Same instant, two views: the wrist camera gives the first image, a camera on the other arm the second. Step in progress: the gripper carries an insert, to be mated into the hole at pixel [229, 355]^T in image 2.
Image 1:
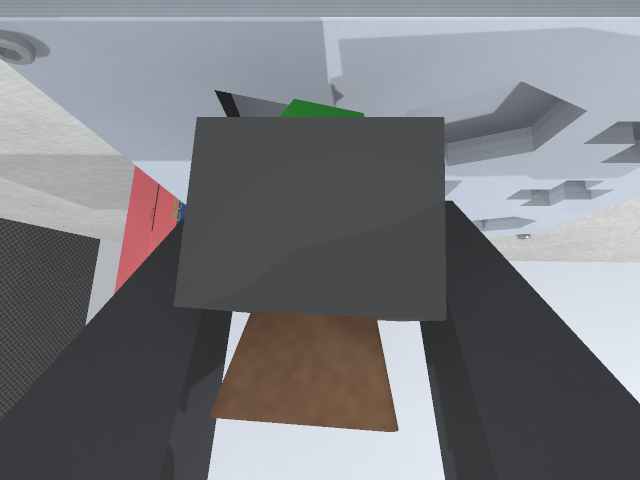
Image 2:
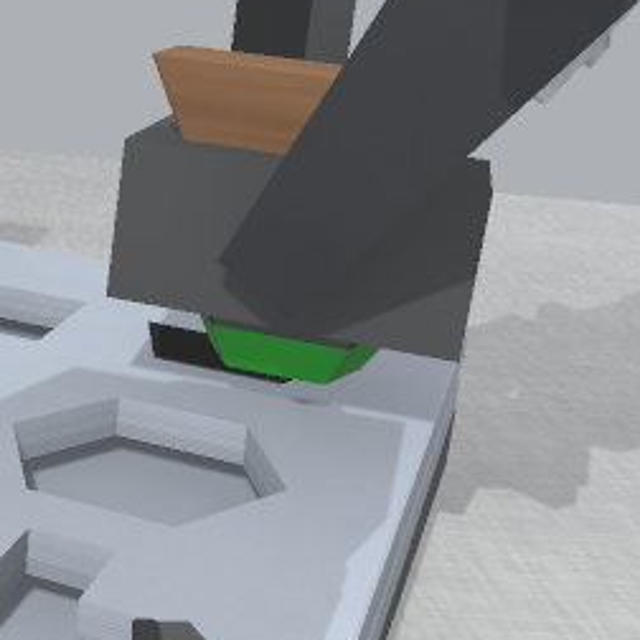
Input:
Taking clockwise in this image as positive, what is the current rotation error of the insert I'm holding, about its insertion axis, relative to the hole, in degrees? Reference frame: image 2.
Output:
-5°

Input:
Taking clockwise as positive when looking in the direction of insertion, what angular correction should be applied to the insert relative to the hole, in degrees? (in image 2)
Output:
5°
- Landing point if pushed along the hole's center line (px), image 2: (275, 394)
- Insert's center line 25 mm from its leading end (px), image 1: (327, 246)
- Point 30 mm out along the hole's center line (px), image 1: (270, 252)
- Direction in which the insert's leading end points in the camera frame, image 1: [0.05, -0.98, 0.20]
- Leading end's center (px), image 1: (333, 132)
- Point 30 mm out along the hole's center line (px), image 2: (246, 205)
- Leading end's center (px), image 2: (279, 364)
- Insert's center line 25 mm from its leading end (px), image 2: (301, 229)
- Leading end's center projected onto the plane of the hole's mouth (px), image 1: (333, 108)

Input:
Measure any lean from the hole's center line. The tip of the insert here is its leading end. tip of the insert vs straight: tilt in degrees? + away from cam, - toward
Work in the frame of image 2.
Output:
-3°

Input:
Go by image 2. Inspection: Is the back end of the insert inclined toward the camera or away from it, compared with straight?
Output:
The back end is inclined 3° away from the camera.

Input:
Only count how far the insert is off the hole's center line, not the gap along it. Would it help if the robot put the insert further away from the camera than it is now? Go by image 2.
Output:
Yes

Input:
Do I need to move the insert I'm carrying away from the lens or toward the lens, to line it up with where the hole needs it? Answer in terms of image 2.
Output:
I need to move it away from the lens.

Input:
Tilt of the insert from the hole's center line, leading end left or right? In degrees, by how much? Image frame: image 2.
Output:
2° left

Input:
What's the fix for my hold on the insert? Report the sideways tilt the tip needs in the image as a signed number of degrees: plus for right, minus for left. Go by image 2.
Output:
2°
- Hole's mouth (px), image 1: (273, 133)
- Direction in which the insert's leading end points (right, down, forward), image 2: [-0.10, 0.96, 0.27]

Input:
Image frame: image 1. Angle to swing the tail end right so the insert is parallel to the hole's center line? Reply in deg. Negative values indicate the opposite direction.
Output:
3

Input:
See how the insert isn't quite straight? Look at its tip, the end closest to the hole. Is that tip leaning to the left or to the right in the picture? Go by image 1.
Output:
Right
